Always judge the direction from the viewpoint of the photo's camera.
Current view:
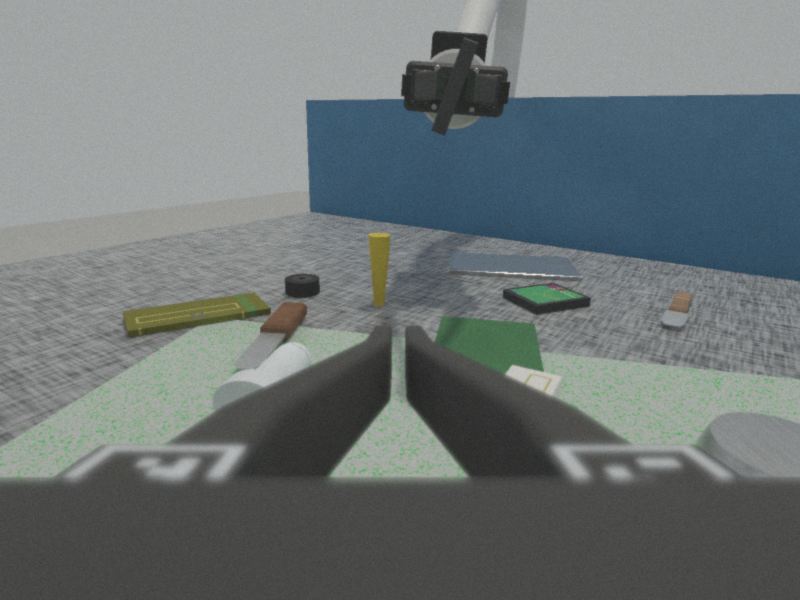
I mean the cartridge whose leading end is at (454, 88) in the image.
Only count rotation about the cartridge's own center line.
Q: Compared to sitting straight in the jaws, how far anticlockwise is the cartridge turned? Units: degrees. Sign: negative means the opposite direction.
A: -15.1
